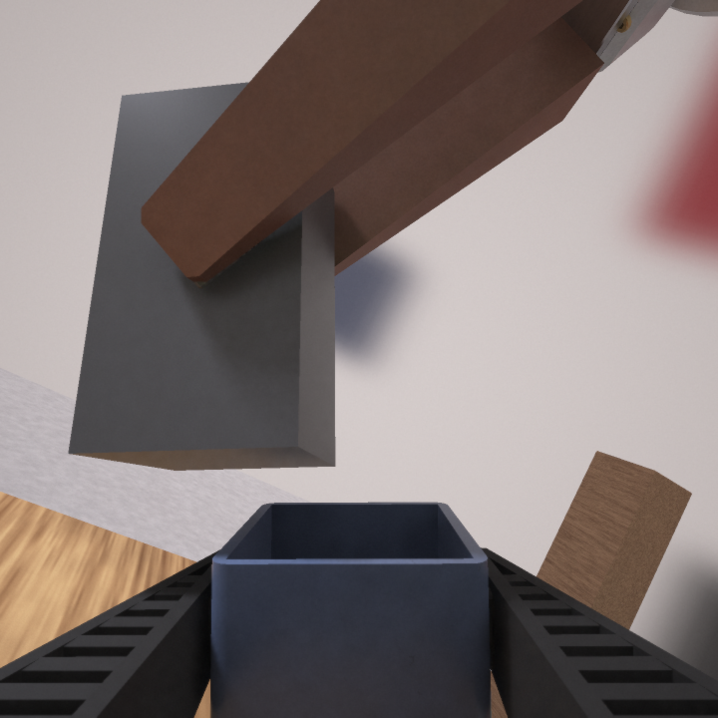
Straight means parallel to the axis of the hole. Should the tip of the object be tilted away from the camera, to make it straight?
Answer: Yes
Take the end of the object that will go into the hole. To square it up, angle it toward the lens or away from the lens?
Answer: Away from the lens
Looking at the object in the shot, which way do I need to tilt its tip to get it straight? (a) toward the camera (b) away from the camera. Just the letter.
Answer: b
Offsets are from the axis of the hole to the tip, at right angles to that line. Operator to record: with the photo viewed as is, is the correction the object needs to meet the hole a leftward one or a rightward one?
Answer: Rightward
